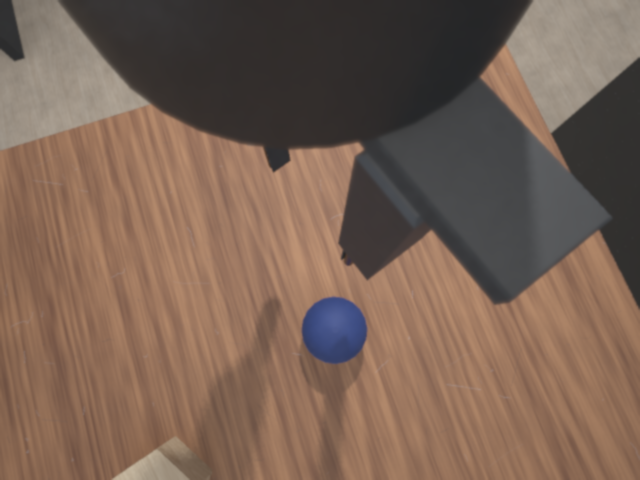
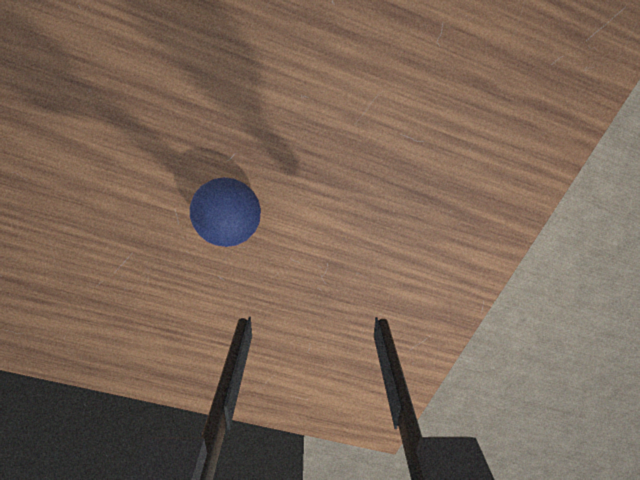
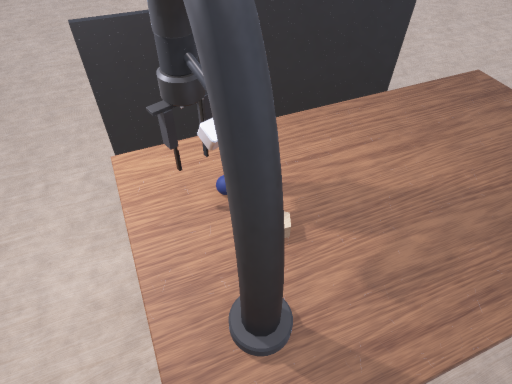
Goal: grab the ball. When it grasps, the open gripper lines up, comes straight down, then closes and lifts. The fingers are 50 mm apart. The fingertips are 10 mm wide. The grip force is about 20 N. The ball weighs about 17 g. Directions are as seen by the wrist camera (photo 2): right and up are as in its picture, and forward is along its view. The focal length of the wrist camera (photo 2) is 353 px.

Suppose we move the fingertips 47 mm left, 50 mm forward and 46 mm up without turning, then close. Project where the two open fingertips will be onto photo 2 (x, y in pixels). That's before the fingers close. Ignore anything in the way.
(183, 220) and (275, 220)

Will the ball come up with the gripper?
Yes.
